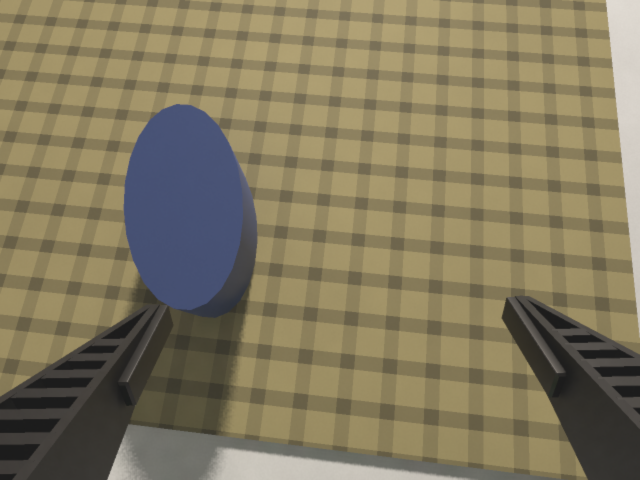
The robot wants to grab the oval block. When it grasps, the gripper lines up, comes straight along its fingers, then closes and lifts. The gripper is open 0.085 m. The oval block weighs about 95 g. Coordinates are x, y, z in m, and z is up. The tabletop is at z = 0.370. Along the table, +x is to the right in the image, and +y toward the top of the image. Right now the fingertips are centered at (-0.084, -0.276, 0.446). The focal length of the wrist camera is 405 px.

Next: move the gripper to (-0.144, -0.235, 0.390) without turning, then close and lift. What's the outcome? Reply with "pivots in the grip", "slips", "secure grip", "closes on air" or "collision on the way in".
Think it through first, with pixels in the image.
Open fingertips: (89, 229) and (290, 223)
Their height above the table: 0.020 m
Way in: clear.
The fingers overlap it by 0.022 m from their tips.
Width at the pads: 0.046 m
Once gripped, the pads press on it about 5° from head-on.
Weight: about 95 g
Center of mass: (196, 213)
The pads can hold that.
Answer: secure grip

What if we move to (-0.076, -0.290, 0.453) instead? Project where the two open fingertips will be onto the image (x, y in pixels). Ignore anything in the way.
(188, 373) and (559, 365)

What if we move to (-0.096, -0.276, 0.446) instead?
(127, 314) and (457, 307)
